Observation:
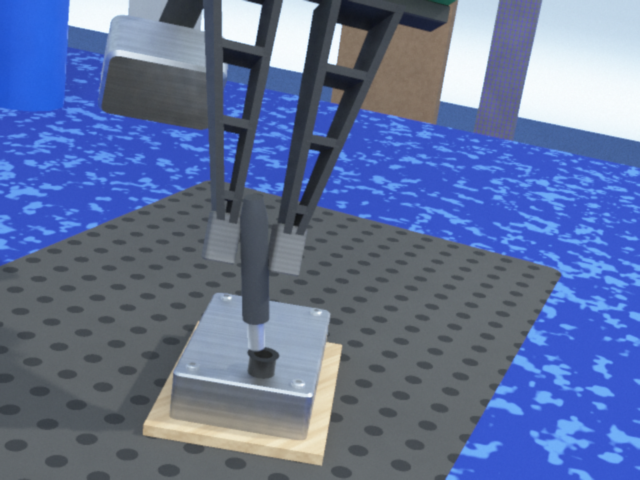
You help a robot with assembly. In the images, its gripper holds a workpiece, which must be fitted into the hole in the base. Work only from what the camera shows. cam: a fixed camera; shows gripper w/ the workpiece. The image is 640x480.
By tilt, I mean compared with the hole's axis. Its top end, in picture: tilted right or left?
left

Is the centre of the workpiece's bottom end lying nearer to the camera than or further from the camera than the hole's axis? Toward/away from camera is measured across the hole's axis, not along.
Nearer

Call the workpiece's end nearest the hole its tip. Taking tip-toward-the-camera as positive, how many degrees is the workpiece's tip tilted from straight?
-4 degrees
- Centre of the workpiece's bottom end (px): (256, 348)
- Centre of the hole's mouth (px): (263, 354)
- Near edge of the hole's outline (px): (262, 358)
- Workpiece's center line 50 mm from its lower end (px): (253, 204)
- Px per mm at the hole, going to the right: 3.1
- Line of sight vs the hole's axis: 63°
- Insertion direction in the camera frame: [-0.14, 0.93, 0.33]
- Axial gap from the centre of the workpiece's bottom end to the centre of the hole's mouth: 3.1 mm
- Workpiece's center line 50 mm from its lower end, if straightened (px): (274, 202)
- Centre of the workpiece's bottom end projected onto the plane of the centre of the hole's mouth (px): (255, 356)
